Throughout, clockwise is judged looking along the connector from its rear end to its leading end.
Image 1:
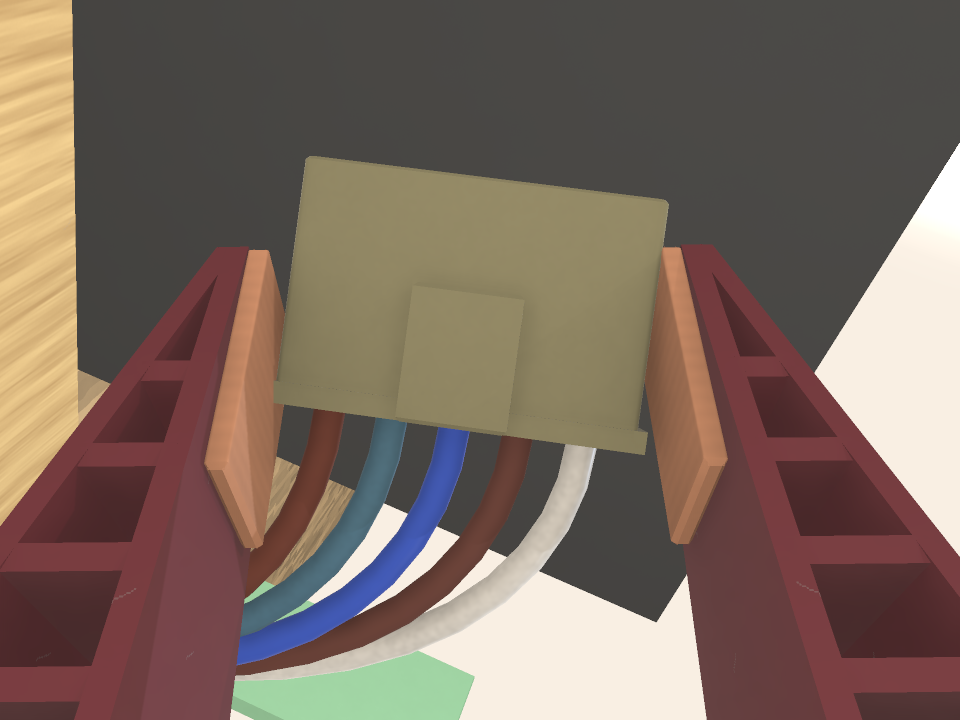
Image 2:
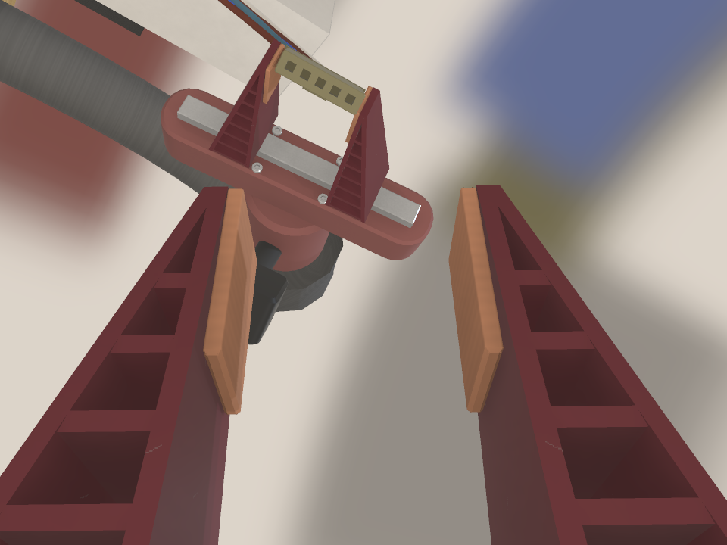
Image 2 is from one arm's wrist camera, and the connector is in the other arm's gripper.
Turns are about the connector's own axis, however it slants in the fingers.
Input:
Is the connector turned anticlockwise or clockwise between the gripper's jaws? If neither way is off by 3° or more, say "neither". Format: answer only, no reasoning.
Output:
Anticlockwise
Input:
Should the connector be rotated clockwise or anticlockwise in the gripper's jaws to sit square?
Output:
Clockwise
